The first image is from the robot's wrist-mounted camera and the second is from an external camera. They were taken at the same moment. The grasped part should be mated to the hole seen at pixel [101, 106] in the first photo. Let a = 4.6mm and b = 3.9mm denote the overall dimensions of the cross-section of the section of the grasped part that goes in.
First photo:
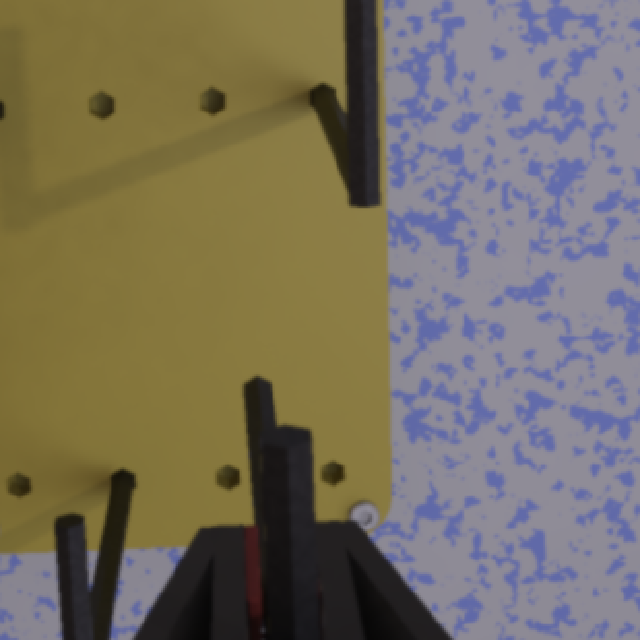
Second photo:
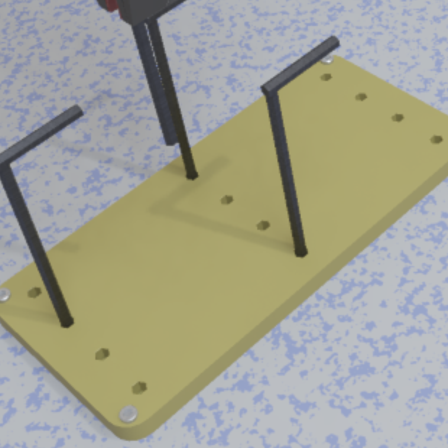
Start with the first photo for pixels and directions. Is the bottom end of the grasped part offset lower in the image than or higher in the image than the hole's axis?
lower
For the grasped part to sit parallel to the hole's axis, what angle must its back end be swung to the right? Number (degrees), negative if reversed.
-1
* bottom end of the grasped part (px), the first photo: (257, 390)
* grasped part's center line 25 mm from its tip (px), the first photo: (266, 466)
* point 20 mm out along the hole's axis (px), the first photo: (91, 124)
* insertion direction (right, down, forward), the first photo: [-0.01, -0.20, 0.98]
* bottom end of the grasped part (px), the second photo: (171, 142)
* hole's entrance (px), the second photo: (226, 199)
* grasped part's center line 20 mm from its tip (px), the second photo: (158, 94)
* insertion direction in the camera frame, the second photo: [0.10, 0.76, 0.64]
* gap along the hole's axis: 68 mm
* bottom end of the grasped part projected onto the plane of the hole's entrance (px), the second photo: (210, 283)
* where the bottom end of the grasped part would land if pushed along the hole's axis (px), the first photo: (249, 260)
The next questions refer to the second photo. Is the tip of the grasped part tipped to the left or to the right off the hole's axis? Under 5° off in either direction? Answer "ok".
ok
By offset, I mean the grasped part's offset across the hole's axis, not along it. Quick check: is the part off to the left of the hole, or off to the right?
It's off to the left.
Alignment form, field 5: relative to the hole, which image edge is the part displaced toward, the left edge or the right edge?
Left edge
